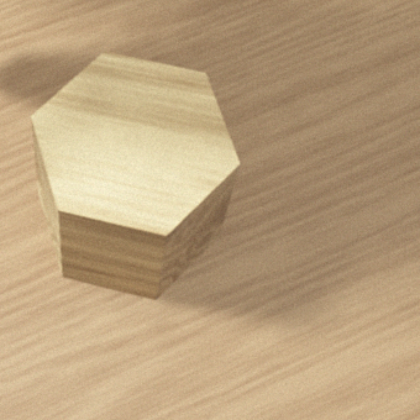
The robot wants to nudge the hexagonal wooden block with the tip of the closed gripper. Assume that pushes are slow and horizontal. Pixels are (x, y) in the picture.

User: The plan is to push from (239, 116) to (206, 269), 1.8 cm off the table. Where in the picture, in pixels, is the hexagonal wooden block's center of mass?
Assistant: (130, 179)

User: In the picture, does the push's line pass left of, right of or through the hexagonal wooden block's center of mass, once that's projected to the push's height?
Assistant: Right of it

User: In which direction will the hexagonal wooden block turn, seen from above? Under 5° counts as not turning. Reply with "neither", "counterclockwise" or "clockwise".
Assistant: clockwise
